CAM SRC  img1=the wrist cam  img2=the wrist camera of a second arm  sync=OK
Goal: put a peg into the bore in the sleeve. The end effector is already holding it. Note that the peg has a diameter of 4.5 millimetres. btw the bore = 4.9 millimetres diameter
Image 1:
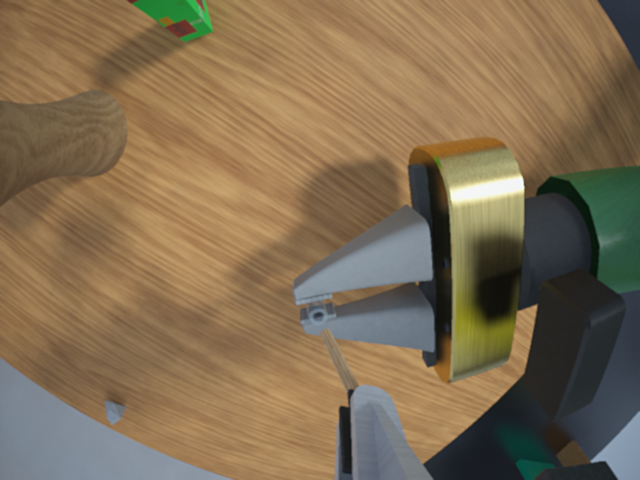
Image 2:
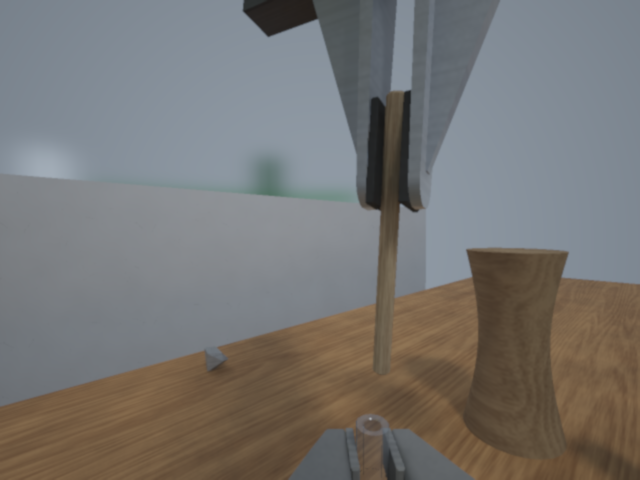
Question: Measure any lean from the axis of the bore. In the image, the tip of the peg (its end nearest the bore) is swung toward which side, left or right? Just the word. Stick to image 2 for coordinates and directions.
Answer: left

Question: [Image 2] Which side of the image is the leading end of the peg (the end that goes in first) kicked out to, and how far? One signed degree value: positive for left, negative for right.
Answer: 2.6°

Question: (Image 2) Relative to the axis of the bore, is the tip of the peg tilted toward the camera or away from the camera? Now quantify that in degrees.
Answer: away, 5.3 degrees

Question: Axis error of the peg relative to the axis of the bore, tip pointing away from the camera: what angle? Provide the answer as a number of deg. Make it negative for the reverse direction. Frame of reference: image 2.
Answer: +5.3

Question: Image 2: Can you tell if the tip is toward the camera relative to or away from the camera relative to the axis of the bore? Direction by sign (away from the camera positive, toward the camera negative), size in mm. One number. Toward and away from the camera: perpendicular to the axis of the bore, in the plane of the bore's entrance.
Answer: -0.7

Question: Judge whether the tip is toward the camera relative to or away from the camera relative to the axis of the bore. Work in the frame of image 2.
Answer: toward

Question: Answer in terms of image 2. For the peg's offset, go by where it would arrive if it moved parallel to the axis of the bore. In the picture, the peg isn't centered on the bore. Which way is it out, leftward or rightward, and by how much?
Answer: Rightward, 2.3 mm

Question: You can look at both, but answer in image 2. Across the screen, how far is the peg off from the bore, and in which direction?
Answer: 2.3 mm to the right
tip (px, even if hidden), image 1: (325, 332)
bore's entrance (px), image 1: (318, 317)
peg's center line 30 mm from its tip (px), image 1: (347, 379)
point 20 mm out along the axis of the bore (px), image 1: (325, 344)
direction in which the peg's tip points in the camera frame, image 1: [-0.24, -0.30, 0.93]
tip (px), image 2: (381, 371)
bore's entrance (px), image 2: (372, 424)
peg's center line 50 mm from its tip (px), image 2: (392, 176)
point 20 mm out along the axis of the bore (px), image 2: (372, 351)
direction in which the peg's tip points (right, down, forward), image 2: [-0.02, 0.98, 0.17]
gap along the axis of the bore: 15.2 mm
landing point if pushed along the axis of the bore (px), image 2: (380, 426)
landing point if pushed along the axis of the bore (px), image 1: (319, 312)
